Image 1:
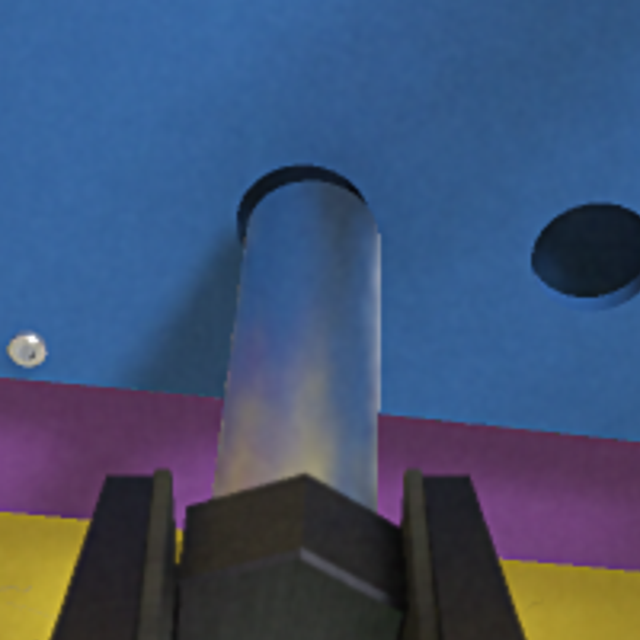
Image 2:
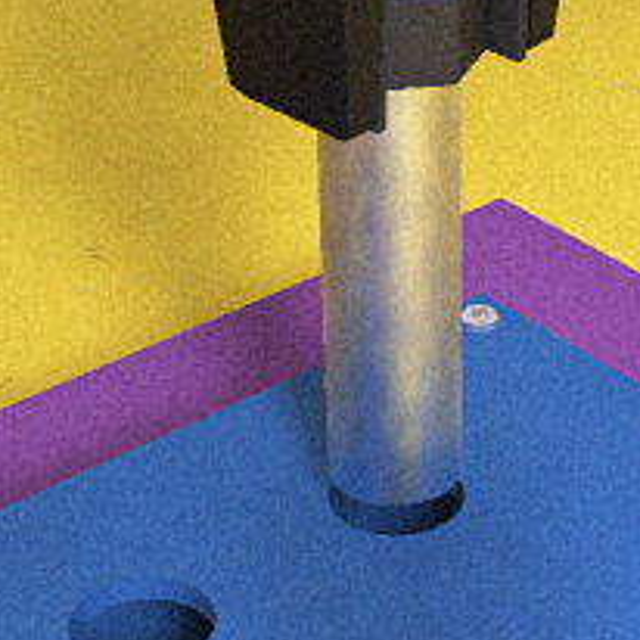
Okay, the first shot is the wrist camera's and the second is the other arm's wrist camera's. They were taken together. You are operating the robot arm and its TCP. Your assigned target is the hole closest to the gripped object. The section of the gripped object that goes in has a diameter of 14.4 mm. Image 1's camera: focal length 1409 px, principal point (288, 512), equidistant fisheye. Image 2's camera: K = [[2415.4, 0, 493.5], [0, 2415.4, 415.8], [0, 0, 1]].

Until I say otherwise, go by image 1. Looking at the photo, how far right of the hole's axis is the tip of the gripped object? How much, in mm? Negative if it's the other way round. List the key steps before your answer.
Tip at (312, 236), hole at (303, 222)
Gap along the axis ≈ 4.3 mm
Pushed straight in, it lands at (312, 216)
Its miss has a component of 9.4 px right
Scale that way ≈ 9.0 px/mm
Offset = 9.4 / 9.0 = 1.0 mm
Answer: 1.0
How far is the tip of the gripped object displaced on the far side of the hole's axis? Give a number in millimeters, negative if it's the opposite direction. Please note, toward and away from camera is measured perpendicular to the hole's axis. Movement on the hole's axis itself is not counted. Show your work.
Image 1: tip at (312, 236), hole at (303, 222)
Image 2: tip at (395, 469), hole at (396, 494)
Let g be the gap along the axis, d the offset away from image 1's camera, and s the offset to the right in image 1
s ≈ 1.0 mm
In image 1 it looks 1.5 mm out along the axis: 0.52 g + 0.86 d - 0.01 s = 1.5
In image 2 it looks 2.7 mm out along the axis: 0.81 g + 0.4 d - 0.42 s = 2.7
Solving: g = 4.3 mm, d = -0.8 mm
Answer: -0.8
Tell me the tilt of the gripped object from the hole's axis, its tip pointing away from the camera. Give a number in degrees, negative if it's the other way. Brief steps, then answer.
Tip at (312, 236)
50 mm back along its center line: (289, 579)
If it were straight, that would be at (310, 563)
The difference has a component of 16.8 px farther from the camera
At about 8.61 px/mm, that's 16.8 / 8.61 = 2.0 mm
Its rear end leans asin(2.0 / 50) = 2° that way, so its tip points closer to the camera
Answer: -2
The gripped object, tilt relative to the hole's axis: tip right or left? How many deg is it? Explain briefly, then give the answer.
Tip at (312, 236)
50 mm back along its center line: (289, 579)
If it were straight, that would be at (310, 563)
The difference has a component of 20.5 px left
At about 12.25 px/mm, that's 20.5 / 12.25 = 1.7 mm
Its rear end leans asin(1.7 / 50) = 2° that way, so its tip points right
Answer: Right, 2°
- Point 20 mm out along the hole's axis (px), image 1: (301, 326)
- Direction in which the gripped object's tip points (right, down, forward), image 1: [0.05, -0.71, 0.70]
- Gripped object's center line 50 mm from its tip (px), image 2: (387, 31)
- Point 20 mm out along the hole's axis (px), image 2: (394, 338)
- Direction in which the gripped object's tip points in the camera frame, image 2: [-0.01, 0.86, 0.51]
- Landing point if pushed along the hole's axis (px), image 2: (395, 502)
